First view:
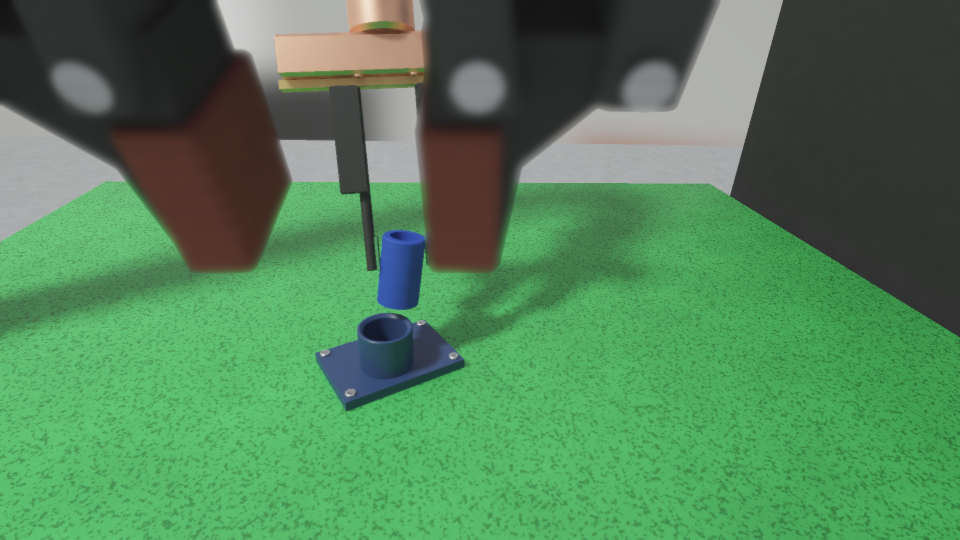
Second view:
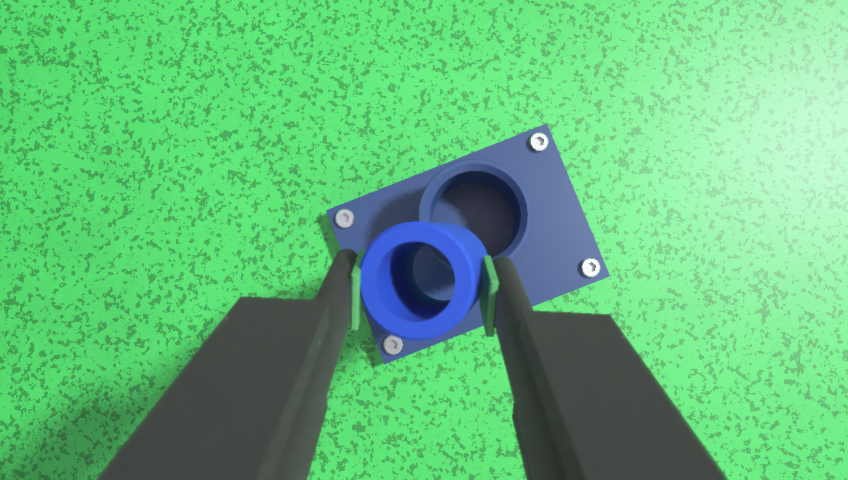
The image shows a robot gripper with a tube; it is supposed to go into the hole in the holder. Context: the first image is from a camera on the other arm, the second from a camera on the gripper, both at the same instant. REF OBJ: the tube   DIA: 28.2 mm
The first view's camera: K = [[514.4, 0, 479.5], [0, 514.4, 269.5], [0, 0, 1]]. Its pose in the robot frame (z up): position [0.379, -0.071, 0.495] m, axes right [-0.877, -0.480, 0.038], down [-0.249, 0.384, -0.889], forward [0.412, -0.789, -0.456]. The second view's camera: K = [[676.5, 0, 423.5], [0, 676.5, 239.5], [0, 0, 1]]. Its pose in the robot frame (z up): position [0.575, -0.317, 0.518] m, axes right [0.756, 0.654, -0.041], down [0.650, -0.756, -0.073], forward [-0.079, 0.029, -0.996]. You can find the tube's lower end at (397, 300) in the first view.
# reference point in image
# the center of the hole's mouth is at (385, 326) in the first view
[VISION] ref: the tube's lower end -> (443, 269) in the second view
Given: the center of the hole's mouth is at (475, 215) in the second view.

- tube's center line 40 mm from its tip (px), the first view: (403, 245)
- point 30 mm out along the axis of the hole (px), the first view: (382, 287)
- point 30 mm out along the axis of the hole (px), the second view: (479, 203)
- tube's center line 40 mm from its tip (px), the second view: (420, 279)
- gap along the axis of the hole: 8.9 mm
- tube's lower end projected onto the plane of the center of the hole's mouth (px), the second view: (443, 269)
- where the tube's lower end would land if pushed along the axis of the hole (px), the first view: (398, 311)
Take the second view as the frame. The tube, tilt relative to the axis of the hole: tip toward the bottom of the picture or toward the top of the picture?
up
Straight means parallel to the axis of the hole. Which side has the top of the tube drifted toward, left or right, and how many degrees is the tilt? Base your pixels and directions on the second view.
Left, 8°
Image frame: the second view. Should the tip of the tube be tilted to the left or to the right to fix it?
The tip should be tilted to the left.
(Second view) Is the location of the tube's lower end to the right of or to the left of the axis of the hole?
left
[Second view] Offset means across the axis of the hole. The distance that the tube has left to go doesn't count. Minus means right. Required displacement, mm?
-10.0 mm
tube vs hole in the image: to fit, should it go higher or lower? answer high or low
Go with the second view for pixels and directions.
high
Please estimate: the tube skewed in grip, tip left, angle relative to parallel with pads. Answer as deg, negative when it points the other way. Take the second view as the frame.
-10
